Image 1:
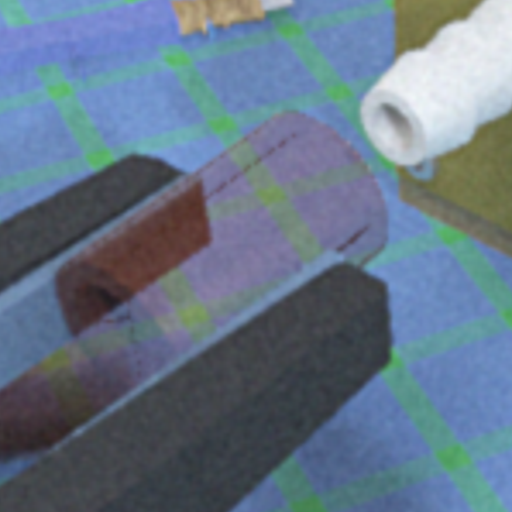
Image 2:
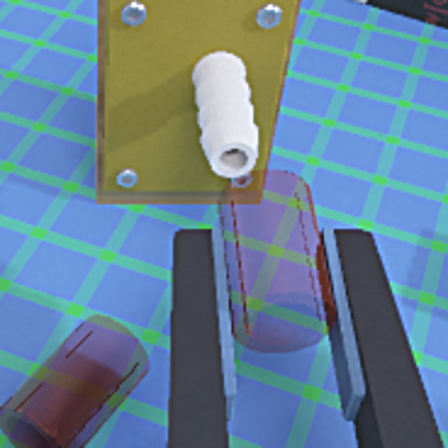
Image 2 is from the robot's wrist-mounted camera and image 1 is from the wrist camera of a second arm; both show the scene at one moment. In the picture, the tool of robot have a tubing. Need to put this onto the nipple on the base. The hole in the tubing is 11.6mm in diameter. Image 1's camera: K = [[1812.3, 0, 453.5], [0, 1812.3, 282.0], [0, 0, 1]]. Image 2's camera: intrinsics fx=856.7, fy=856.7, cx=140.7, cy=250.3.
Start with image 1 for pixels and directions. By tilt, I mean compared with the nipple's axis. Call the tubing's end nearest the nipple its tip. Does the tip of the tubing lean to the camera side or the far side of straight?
It leans to the camera side, by 3.1°.

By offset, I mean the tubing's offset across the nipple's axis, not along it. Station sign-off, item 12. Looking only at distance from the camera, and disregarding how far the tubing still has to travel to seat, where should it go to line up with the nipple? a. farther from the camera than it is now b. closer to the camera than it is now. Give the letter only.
a
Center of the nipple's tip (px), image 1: [393, 127]
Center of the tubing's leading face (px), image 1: [325, 186]
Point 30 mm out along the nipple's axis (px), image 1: [183, 275]
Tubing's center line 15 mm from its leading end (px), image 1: [214, 269]
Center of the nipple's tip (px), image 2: [233, 160]
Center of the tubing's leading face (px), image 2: [264, 201]
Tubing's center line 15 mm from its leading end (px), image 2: [274, 267]
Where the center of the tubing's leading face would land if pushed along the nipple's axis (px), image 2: [254, 149]
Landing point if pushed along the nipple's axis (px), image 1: [420, 118]
